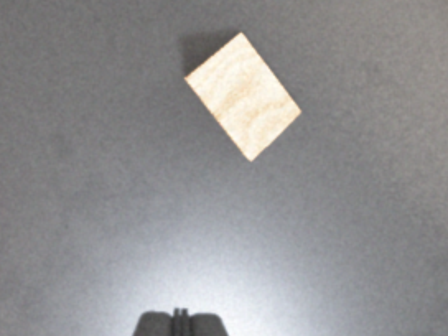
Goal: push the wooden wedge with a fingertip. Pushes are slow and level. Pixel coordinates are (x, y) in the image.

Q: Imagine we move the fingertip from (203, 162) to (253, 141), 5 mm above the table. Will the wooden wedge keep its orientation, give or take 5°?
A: No.
